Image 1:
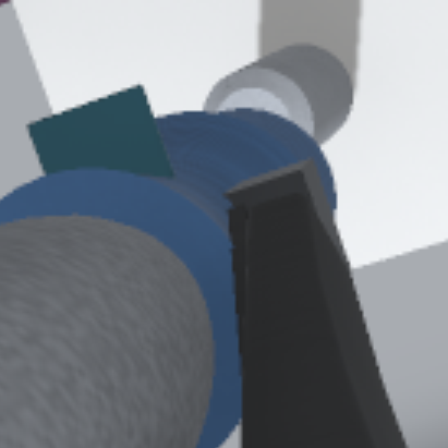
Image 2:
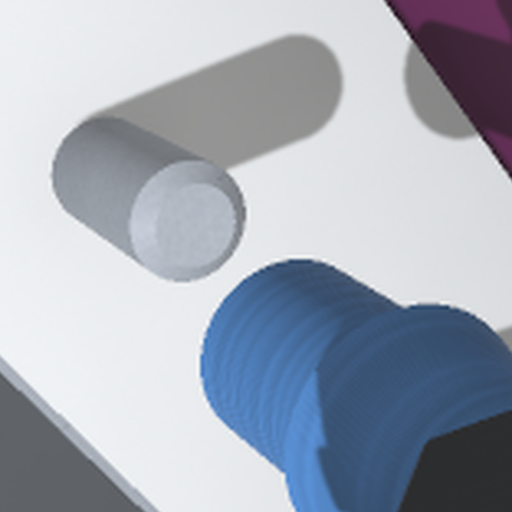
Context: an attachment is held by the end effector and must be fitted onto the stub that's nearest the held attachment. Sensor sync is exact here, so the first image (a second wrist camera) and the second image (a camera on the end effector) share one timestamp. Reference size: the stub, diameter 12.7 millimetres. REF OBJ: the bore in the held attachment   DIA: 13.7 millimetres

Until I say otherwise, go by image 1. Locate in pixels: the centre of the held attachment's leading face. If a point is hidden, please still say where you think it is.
(247, 197)

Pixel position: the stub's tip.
(252, 127)

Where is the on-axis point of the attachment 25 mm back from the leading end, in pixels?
(188, 251)

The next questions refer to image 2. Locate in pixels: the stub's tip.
(195, 225)

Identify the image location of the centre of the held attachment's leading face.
(286, 350)

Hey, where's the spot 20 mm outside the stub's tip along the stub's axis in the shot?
(278, 275)

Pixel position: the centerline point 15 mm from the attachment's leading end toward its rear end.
(368, 408)

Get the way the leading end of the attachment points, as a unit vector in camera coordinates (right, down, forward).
[-0.58, -0.40, 0.71]

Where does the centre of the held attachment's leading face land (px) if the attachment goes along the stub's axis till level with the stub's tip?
(185, 281)

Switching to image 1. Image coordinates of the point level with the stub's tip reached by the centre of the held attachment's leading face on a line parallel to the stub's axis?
(297, 156)

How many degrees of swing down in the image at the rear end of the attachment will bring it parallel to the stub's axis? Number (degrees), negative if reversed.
+1

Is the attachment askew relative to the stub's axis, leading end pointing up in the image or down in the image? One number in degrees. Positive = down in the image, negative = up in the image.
+1

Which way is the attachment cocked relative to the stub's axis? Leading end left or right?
Left

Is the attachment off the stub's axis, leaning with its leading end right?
No

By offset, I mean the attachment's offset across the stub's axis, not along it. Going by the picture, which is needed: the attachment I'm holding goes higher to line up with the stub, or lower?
higher

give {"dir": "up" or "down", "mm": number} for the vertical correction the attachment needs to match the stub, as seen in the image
{"dir": "up", "mm": 2.8}

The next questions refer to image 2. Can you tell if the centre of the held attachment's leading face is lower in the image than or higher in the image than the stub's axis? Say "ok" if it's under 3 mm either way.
Lower
